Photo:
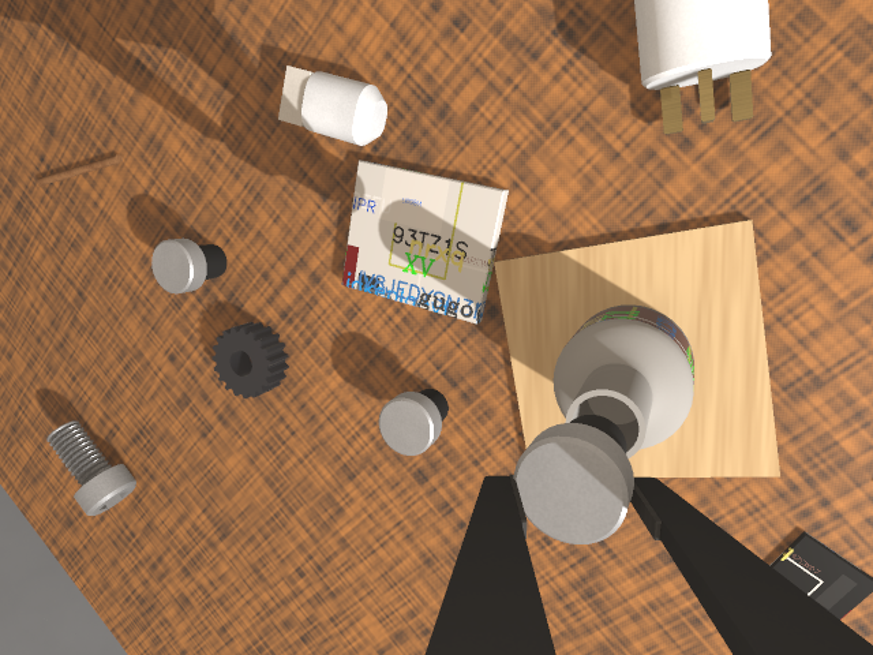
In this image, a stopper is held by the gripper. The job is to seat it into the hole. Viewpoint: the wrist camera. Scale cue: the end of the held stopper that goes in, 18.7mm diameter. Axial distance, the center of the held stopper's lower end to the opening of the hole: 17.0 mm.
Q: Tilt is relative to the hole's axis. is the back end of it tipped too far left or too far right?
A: left

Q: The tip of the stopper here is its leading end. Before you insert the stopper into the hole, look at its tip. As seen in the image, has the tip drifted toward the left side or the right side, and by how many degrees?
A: The right side, 3 degrees

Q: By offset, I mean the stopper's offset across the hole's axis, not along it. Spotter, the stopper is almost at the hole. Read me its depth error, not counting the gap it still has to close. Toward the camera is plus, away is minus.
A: +0.9 mm

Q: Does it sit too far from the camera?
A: No.

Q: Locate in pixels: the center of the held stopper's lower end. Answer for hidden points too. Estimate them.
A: [593, 445]

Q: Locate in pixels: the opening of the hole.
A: [604, 426]

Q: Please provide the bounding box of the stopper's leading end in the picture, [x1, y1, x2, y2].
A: [562, 414, 626, 475]

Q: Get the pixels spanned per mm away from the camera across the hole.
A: 3.2

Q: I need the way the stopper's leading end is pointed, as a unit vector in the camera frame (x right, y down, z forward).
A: [0.43, -0.20, 0.88]

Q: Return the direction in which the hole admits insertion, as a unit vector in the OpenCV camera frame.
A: [0.39, -0.20, 0.90]

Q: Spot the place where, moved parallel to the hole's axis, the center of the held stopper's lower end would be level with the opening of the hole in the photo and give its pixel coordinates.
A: [602, 423]
